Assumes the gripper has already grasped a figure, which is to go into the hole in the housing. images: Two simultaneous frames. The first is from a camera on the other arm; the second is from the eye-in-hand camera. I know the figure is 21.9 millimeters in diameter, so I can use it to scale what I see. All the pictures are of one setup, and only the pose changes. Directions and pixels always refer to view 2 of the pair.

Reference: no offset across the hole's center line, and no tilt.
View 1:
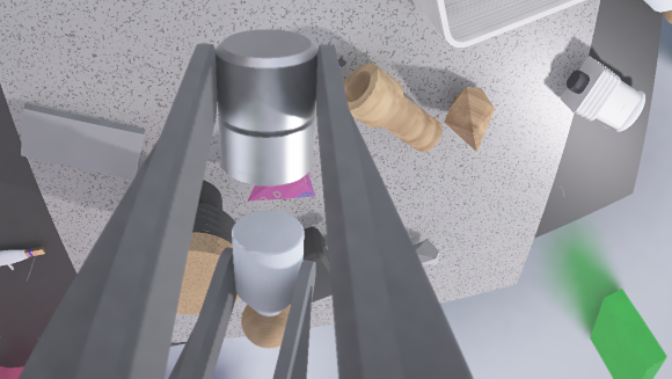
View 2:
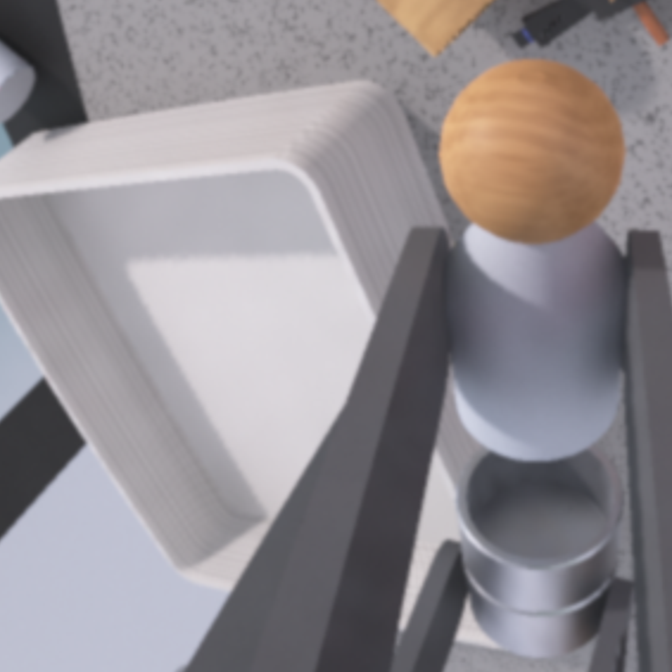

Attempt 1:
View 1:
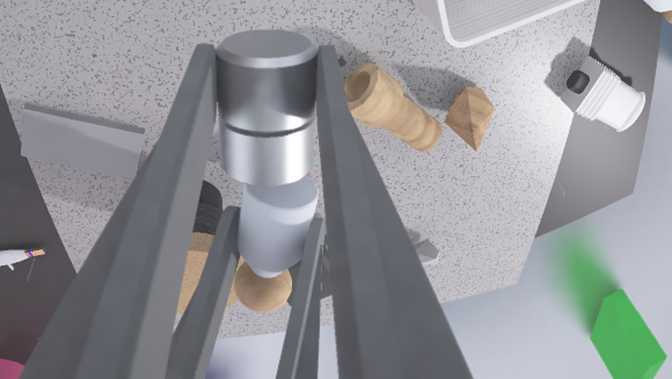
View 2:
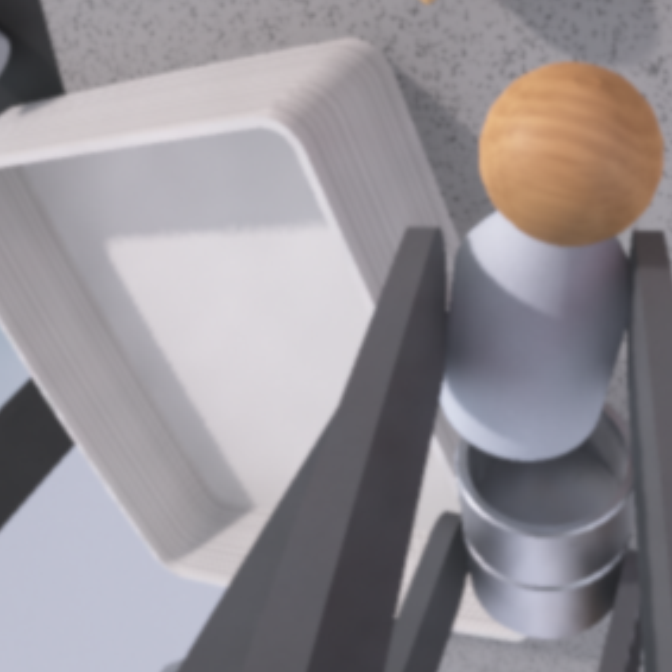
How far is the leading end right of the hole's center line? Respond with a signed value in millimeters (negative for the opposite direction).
-3
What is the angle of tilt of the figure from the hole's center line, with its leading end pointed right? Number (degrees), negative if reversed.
-9
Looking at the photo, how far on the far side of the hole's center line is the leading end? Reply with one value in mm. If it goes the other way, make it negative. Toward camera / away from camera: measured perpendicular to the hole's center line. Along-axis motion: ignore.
3
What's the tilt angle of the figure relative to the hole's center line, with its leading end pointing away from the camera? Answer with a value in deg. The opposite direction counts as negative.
1
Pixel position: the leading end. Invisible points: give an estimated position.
(520, 394)
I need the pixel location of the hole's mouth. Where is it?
(547, 456)
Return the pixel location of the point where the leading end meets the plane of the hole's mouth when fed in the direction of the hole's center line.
(522, 437)

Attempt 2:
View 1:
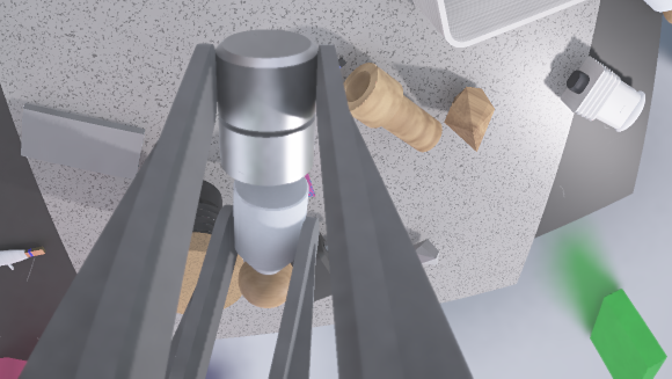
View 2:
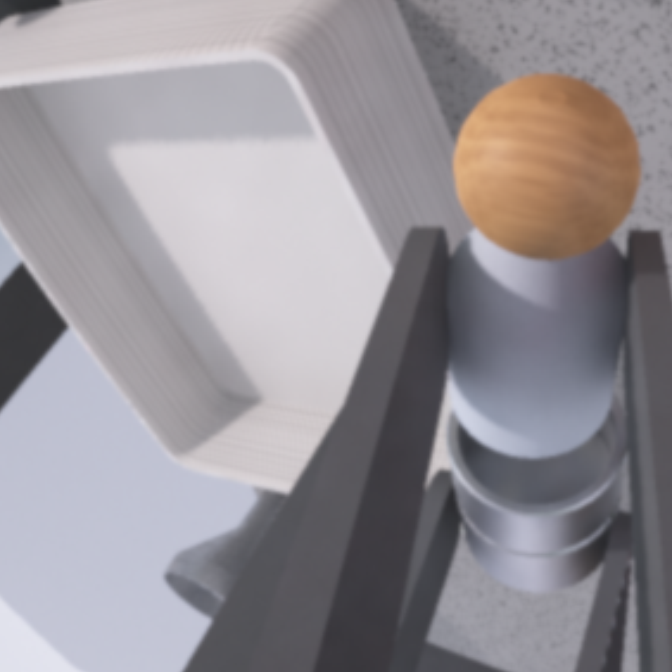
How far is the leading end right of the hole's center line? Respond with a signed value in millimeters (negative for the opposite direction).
-1
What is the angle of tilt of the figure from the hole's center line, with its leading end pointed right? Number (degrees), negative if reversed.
-4
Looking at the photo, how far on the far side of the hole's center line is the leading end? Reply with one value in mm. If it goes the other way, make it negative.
2
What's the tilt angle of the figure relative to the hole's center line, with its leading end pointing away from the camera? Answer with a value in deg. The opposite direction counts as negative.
-4
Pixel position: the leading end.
(531, 389)
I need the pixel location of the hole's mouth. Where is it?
(536, 431)
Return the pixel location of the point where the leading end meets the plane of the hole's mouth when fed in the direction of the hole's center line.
(532, 420)

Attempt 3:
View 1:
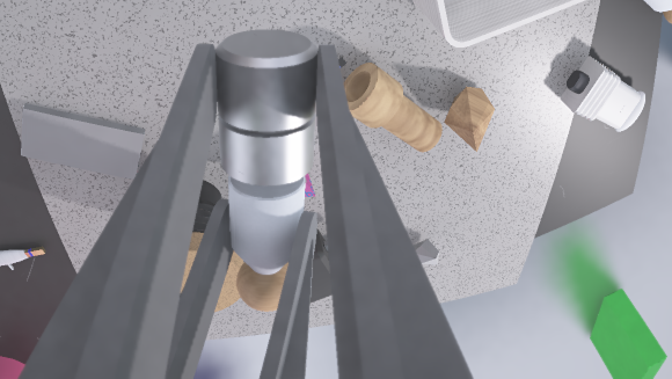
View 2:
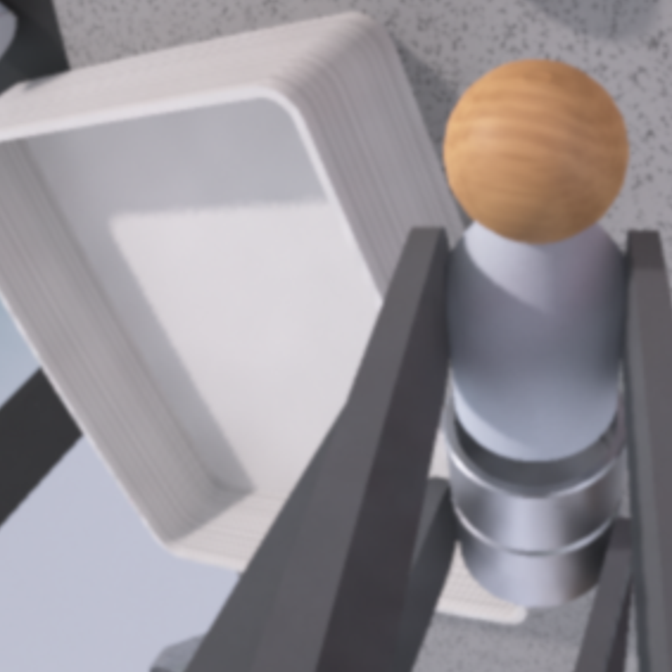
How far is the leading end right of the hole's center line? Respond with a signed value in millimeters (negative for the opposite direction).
0
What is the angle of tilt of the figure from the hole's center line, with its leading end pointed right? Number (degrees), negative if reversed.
-1
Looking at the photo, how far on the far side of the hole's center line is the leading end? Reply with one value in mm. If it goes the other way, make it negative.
0
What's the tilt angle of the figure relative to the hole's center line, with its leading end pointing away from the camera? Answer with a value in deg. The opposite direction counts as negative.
0
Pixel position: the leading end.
(536, 395)
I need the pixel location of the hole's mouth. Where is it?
(535, 417)
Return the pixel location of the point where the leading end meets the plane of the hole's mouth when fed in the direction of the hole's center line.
(536, 418)

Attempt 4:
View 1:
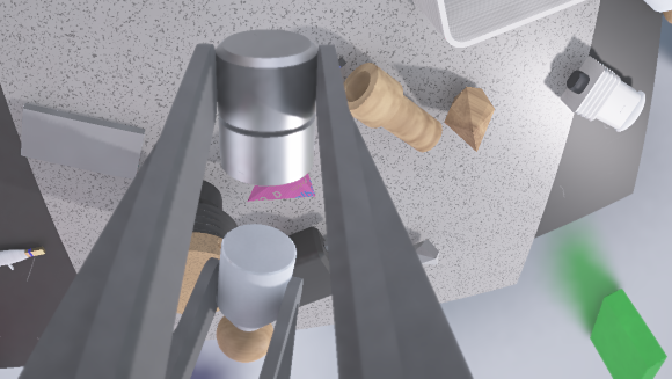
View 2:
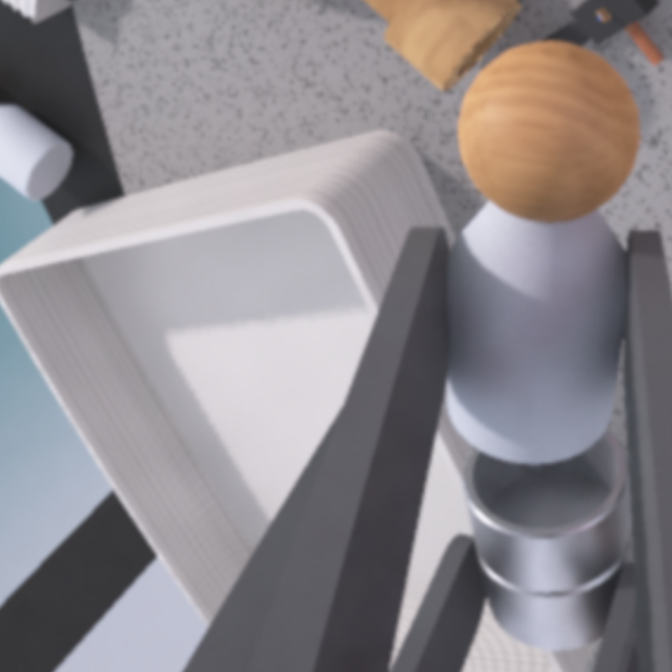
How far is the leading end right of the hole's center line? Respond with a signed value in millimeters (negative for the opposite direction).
-1
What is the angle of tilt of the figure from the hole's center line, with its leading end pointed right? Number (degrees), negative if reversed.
-8
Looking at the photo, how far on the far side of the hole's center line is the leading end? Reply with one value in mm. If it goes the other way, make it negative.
-9
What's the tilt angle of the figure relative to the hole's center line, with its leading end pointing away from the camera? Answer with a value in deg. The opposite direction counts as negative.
1
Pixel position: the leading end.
(529, 403)
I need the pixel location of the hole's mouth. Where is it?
(545, 470)
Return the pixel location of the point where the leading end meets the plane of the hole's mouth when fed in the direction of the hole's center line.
(544, 515)
